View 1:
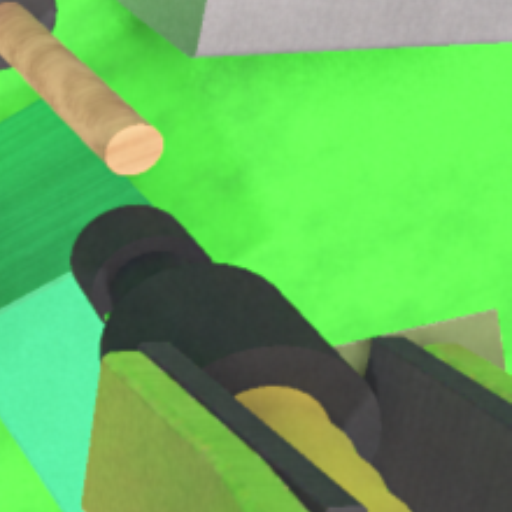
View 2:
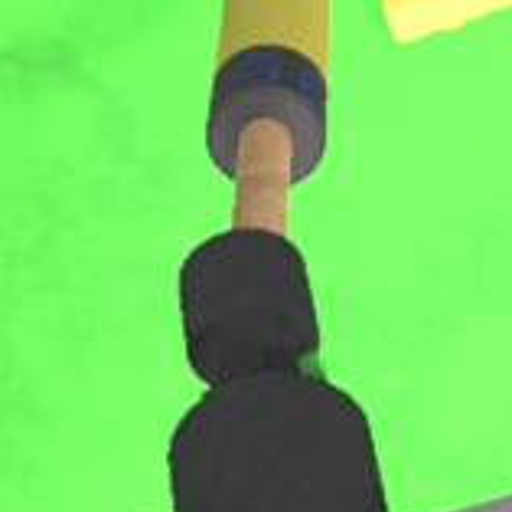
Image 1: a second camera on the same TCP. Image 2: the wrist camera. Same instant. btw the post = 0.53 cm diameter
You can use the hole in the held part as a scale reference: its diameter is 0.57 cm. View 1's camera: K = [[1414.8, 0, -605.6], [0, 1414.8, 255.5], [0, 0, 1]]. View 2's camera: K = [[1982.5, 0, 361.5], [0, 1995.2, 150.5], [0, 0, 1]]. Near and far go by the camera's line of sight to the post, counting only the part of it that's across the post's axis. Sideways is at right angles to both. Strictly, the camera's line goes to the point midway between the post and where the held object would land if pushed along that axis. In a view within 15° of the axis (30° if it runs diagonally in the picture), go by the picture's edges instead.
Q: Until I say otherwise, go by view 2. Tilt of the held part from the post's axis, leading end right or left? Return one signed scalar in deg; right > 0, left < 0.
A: -9
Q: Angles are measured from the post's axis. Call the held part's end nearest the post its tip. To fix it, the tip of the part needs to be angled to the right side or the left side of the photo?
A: It needs to be angled to the right side.
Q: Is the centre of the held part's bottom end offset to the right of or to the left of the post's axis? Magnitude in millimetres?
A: left, 1 mm
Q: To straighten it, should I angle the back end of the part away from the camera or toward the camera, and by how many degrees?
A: Toward the camera, 6 degrees
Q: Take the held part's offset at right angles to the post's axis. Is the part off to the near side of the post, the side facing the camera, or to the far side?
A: near
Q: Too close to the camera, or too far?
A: Too close.
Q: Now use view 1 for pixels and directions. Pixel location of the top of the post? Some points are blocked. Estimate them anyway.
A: (134, 150)
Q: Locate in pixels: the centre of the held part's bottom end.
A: (128, 254)
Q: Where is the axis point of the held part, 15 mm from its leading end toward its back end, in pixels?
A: (178, 321)
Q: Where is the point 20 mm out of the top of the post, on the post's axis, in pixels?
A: (238, 252)
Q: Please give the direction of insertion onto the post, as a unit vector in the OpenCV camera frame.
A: [0.02, -0.49, 0.87]
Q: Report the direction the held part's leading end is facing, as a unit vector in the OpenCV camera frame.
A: [0.18, -0.39, 0.90]
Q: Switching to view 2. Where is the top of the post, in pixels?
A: (248, 349)
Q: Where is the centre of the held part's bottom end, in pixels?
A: (242, 276)
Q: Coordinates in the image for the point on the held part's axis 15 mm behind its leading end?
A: (263, 405)
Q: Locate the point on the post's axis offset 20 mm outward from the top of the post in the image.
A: (235, 505)
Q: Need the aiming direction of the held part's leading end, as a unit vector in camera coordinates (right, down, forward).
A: [-0.15, -0.59, 0.79]
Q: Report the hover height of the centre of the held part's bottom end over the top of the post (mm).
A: 3 mm
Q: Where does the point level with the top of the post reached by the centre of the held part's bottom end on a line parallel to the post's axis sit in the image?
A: (244, 254)
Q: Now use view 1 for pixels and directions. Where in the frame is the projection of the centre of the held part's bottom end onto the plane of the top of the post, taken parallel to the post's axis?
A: (114, 238)
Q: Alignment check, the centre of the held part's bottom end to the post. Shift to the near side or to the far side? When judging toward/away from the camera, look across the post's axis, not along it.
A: near side
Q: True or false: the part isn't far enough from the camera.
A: False
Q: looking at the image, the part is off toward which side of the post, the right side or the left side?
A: the left side
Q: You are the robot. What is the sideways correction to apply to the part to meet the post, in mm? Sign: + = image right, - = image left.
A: +7 mm
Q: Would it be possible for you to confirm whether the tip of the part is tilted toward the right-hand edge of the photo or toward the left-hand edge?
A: It is tilted toward the right-hand edge.
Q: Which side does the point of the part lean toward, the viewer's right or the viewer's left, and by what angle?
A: The viewer's right, 2°
